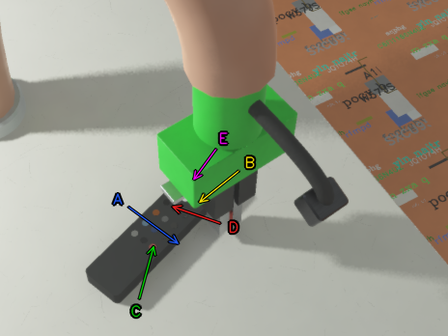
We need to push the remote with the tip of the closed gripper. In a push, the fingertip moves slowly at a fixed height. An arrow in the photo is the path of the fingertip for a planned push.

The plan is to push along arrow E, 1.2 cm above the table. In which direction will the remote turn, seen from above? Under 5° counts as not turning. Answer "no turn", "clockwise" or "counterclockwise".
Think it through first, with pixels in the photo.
The push goes from (215, 149) to (194, 179).
In the photo, it goes mostly down.
The center of mass is at (157, 231).
The push's line passes through the center of mass.
Pushing down, through the center of mass, slides it with almost no turn.
Answer: no turn
